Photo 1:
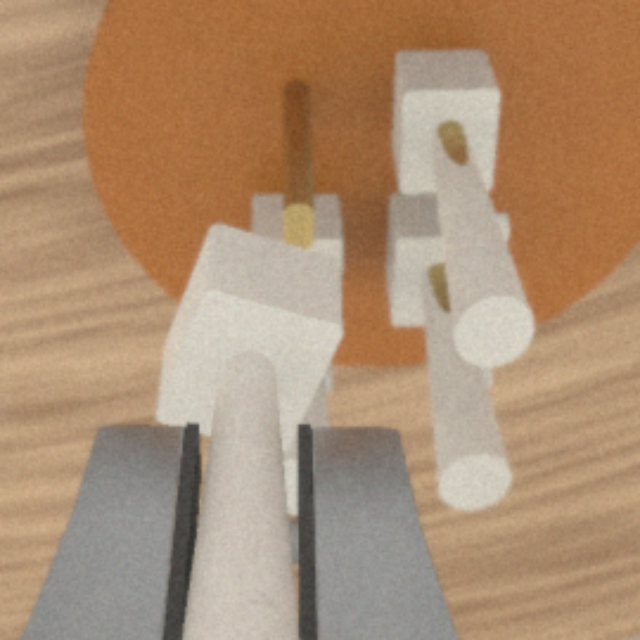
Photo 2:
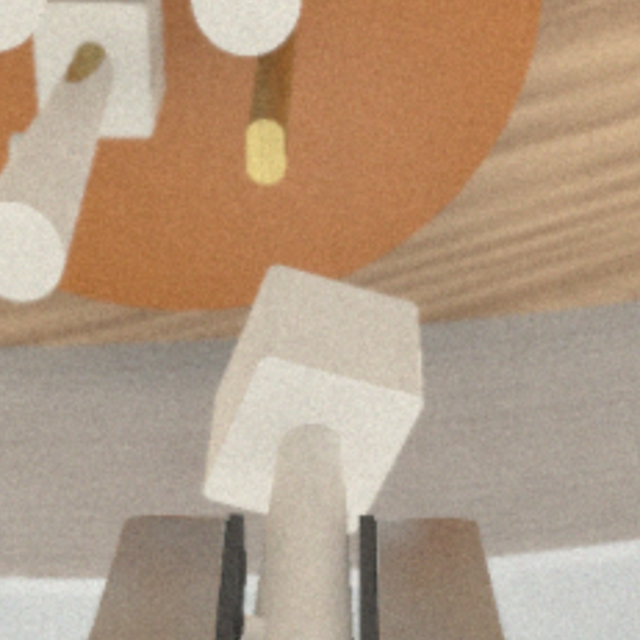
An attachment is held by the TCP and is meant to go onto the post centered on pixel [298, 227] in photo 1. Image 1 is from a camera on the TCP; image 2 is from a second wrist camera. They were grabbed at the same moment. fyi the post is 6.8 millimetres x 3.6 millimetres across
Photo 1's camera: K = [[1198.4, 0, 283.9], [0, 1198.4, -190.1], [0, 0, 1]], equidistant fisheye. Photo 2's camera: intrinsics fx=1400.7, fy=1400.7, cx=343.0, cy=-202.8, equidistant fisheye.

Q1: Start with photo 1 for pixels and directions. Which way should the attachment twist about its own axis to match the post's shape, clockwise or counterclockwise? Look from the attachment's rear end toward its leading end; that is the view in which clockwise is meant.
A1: Counterclockwise
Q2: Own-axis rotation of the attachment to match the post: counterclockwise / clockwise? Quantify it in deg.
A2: 19° counterclockwise
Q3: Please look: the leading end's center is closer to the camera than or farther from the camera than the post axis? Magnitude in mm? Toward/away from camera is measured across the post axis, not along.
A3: 7 mm closer
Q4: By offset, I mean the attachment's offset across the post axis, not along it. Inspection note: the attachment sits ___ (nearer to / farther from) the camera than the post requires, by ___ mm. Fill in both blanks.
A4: Nearer to, 7 mm
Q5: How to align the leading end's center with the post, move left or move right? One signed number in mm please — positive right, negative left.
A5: 5
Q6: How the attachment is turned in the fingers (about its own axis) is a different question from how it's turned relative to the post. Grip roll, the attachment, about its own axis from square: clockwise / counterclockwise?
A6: Clockwise
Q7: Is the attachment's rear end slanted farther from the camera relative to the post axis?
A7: No
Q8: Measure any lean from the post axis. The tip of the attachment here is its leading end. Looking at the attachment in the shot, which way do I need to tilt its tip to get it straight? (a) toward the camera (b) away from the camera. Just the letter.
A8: a
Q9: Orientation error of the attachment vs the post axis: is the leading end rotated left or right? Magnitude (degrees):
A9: 1° left
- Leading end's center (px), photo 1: (249,303)
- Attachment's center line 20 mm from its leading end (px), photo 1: (245,437)
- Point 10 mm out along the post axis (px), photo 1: (299,280)
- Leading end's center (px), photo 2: (314,353)
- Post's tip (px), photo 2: (265,152)
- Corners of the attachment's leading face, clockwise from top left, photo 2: (271,260), (421,302), (354,438), (213,400)
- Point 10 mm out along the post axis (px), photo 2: (259,203)
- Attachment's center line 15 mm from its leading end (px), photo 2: (308,481)
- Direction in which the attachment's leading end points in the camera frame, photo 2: [0.01, -0.28, 0.96]
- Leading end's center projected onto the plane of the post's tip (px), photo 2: (319,217)
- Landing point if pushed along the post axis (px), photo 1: (254,176)
